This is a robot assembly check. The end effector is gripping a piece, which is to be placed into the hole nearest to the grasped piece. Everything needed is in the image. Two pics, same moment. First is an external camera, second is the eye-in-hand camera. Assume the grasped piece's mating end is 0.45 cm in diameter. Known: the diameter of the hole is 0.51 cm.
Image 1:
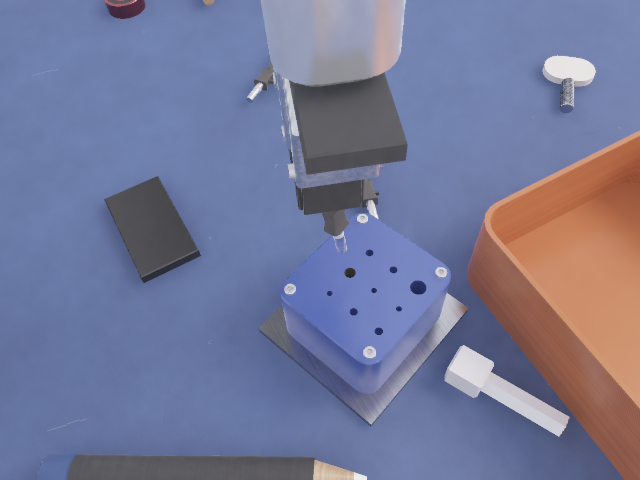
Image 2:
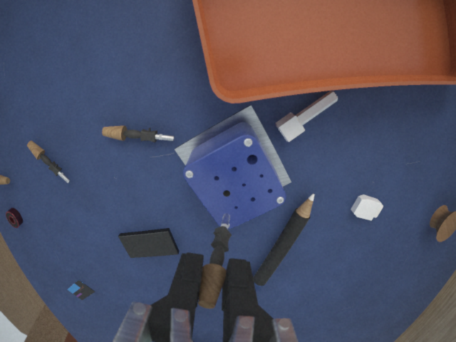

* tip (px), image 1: [341, 249]
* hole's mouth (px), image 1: [349, 272]
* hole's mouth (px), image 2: [226, 193]
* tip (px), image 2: [226, 215]
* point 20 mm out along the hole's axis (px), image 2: [226, 209]
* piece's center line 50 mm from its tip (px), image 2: [211, 282]
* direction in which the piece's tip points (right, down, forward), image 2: [0.15, -0.49, 0.86]
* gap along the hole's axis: 21.6 mm
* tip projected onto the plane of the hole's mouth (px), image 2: [227, 197]
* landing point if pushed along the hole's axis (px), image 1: [342, 275]
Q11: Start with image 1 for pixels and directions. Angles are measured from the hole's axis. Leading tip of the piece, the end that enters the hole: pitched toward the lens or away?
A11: Toward the lens
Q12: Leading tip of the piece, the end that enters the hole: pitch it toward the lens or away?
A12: Away
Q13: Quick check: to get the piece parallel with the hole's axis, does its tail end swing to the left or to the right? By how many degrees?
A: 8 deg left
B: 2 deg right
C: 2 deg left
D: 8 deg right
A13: D
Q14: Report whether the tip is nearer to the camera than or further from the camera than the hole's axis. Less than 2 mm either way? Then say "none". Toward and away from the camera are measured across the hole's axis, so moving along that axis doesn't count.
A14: none
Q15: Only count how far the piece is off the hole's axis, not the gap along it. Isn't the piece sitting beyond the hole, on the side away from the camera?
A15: No
